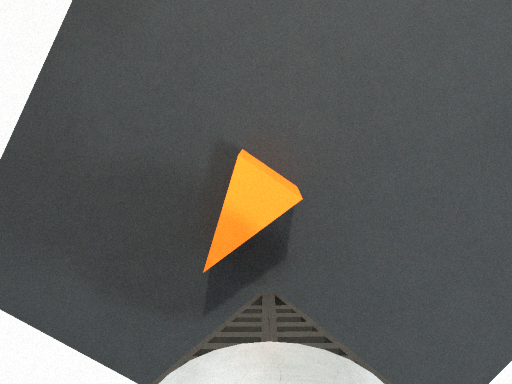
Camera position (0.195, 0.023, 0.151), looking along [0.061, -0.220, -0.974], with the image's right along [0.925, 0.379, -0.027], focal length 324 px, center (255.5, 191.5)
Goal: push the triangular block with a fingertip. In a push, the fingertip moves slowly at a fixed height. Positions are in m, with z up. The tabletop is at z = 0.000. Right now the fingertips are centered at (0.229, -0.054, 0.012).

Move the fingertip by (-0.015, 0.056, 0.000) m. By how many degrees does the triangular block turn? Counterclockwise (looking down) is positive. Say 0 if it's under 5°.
27

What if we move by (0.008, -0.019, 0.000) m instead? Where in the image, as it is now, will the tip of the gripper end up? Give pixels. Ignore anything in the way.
(267, 334)
